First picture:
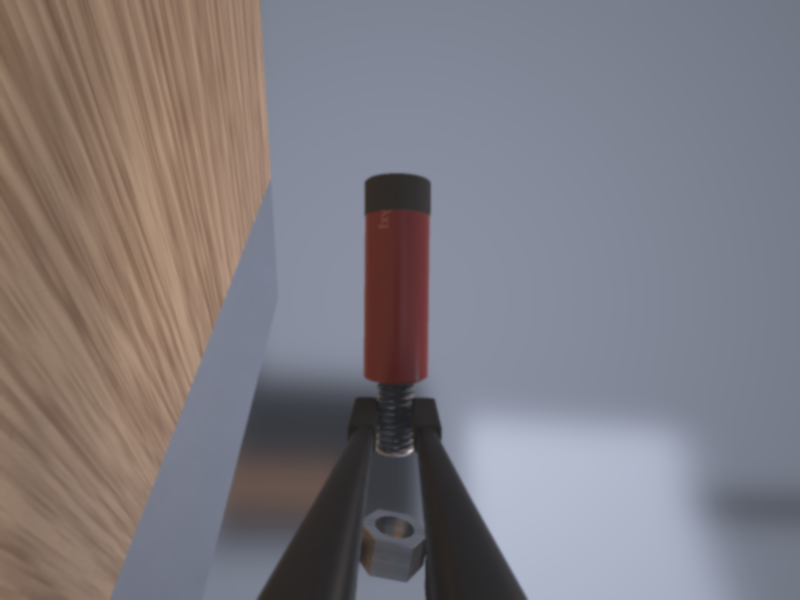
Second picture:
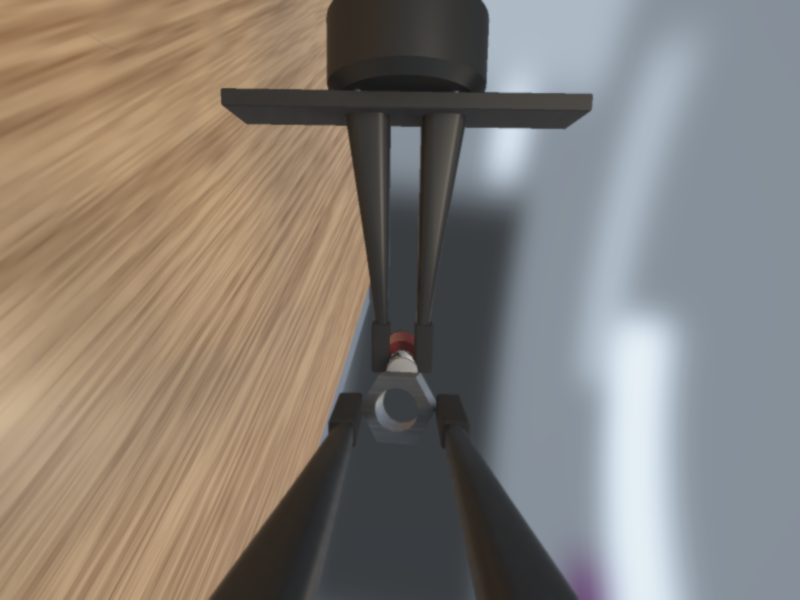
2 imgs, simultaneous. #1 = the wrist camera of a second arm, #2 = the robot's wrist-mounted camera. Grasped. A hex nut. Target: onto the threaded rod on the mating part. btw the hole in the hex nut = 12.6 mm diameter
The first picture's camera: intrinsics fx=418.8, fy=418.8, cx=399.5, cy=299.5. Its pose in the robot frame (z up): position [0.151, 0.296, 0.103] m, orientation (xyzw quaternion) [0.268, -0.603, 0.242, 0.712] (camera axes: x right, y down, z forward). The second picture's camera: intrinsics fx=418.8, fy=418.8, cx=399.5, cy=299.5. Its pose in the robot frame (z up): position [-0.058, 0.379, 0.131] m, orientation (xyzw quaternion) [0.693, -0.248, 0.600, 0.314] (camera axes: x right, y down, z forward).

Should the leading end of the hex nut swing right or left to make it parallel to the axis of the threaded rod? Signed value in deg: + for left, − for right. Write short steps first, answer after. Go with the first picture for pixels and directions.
Leading end at (394, 526)
10 mm back along its center line: (388, 558)
If it were straight, that would be at (394, 558)
The difference has a component of 5.8 px left
At about 3.2 px/mm, that's 5.8 / 3.2 = 1.8 mm
Its rear end leans asin(1.8 / 10) = 10° that way, so its leading end points right
So: 10
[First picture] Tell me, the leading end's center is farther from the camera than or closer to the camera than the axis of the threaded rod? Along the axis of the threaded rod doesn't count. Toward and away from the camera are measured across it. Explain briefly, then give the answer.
Leading end at (394, 526), threaded rod at (394, 449)
Gap along the axis ≈ 26.0 mm
Pushed straight on, it lands at (395, 443)
Its miss has a component of 5.5 px farther from the camera
Scale that way ≈ 1.2 px/mm
Offset = 5.5 / 1.2 = 4.6 mm
So: farther
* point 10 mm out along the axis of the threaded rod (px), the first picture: (394, 482)
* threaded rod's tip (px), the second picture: (402, 372)
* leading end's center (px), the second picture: (402, 402)
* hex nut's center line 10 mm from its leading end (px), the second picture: (396, 409)
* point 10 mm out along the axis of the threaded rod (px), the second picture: (402, 377)
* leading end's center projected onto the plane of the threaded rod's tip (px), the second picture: (402, 384)
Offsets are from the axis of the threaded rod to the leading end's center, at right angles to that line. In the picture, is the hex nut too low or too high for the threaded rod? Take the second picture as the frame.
It's too low in the picture.
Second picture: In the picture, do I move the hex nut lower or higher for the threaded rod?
Move it higher in the picture.
